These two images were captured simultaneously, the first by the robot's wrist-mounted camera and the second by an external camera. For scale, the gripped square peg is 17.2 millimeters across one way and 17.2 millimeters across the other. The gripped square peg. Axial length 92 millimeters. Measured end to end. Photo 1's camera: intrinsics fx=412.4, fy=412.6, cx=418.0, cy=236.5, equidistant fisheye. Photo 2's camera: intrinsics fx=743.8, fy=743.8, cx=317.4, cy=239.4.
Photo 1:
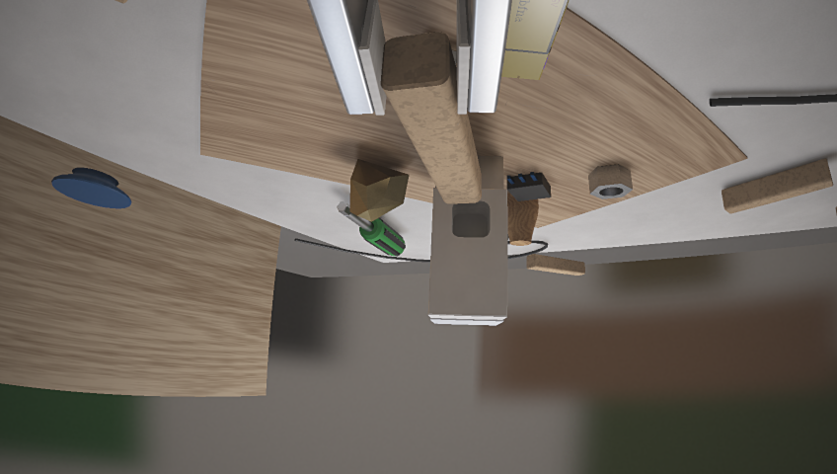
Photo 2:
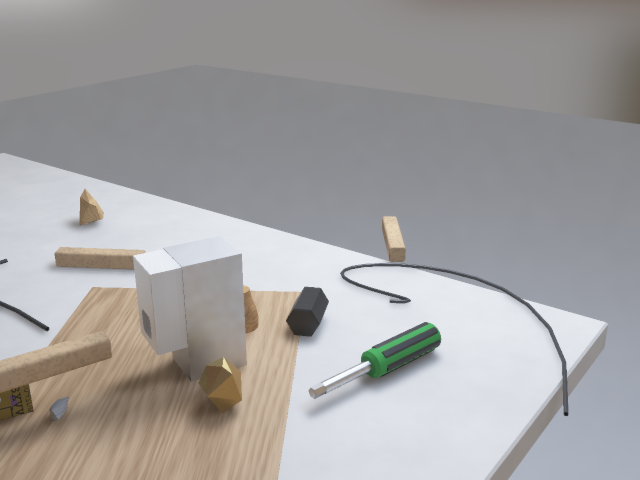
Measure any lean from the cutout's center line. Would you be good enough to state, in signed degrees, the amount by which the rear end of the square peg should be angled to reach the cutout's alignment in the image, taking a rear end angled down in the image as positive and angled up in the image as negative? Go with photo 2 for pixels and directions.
-2.1°
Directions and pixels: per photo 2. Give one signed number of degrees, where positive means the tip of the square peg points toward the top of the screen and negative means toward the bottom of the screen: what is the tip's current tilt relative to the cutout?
2.1
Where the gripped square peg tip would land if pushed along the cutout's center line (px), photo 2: (149, 332)
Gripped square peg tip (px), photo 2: (107, 344)
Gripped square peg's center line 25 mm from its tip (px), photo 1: (454, 163)
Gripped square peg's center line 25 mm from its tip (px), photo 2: (73, 354)
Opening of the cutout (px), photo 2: (146, 324)
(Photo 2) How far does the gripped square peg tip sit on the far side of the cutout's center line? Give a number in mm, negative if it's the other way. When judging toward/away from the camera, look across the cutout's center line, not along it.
-1.5
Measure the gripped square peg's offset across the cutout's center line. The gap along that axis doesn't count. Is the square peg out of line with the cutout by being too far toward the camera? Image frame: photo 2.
Yes
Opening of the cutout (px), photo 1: (470, 218)
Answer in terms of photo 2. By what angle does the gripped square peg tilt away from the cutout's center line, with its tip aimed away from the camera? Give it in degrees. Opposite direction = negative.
+7.1
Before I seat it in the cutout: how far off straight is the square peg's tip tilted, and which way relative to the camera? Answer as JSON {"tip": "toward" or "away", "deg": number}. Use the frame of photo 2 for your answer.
{"tip": "away", "deg": 7.1}
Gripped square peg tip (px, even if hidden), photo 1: (462, 185)
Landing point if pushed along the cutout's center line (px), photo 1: (461, 208)
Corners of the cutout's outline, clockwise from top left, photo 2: (141, 307), (149, 318), (152, 341), (143, 329)
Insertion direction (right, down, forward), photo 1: [0.10, 0.26, 0.96]
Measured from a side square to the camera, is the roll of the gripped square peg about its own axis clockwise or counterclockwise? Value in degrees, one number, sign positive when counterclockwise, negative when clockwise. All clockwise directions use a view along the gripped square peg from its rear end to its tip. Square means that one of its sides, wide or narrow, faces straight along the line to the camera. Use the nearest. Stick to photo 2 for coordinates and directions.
-29.1
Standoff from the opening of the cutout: 32.3 mm
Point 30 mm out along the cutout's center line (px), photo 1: (472, 198)
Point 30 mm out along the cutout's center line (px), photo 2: (107, 334)
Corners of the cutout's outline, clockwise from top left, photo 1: (452, 200), (489, 201), (489, 237), (451, 236)
